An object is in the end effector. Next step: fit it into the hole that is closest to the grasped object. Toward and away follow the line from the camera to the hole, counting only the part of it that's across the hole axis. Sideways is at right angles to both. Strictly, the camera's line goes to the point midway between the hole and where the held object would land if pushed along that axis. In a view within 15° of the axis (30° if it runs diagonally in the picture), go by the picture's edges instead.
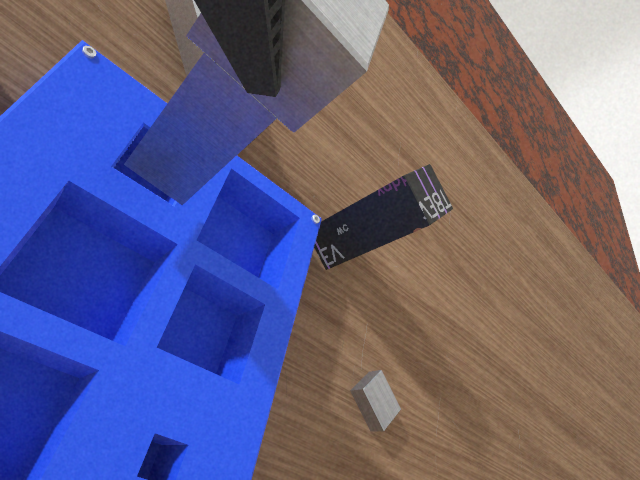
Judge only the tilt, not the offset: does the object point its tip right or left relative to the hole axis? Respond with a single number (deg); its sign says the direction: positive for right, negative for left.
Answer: 0
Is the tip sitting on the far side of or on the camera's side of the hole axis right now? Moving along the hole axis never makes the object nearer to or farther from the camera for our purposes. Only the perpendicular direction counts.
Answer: camera's side
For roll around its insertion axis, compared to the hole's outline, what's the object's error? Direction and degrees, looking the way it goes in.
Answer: Clockwise 3°
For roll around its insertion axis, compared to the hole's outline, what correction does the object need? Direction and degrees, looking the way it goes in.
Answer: Counterclockwise 3°
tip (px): (169, 164)
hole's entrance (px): (158, 164)
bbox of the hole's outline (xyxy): [113, 125, 196, 204]
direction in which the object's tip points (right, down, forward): [-0.65, 0.34, 0.68]
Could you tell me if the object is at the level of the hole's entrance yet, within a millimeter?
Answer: no
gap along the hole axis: 19.0 mm
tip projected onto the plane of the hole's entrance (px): (151, 184)
